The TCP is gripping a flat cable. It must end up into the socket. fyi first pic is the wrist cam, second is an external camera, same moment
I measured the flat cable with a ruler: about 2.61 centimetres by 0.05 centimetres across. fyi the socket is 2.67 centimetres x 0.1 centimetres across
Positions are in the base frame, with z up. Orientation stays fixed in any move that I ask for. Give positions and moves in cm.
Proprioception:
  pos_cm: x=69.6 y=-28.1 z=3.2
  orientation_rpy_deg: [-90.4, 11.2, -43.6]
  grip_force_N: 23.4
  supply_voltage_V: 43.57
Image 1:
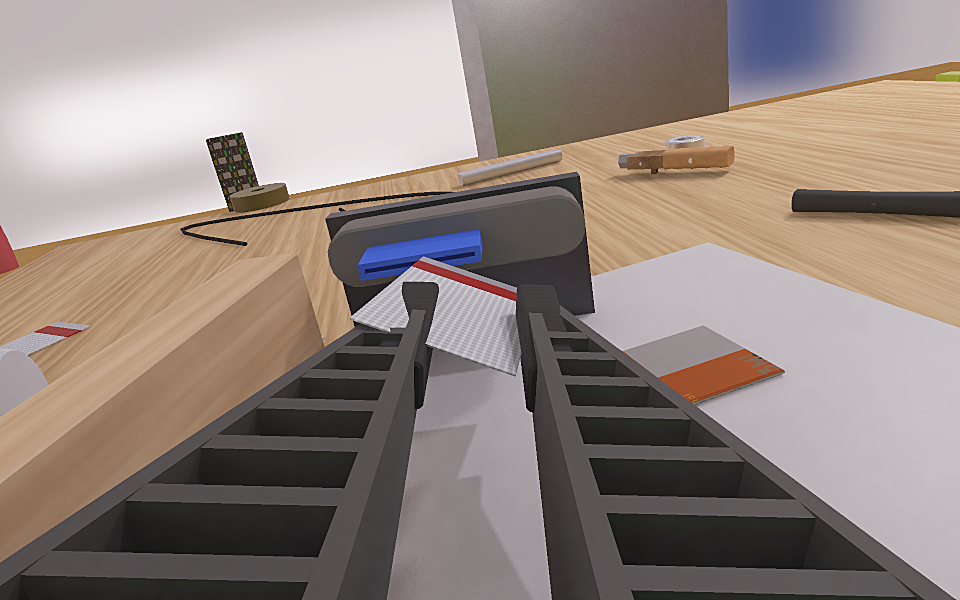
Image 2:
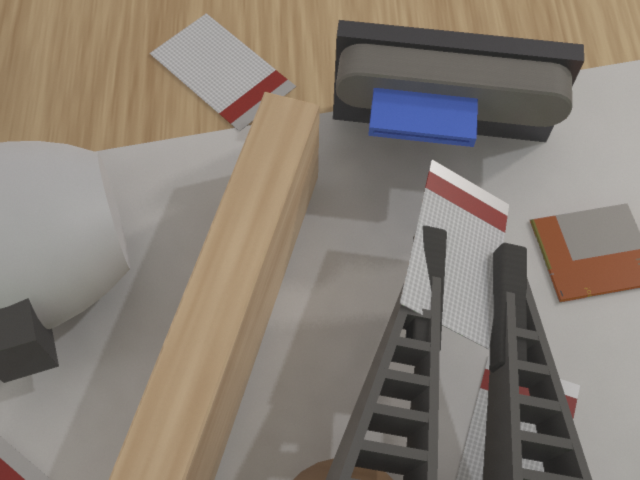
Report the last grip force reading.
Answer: 23.4 N
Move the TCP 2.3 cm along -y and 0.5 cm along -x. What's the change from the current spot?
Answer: x=-0.5 y=-2.3 z=0.0
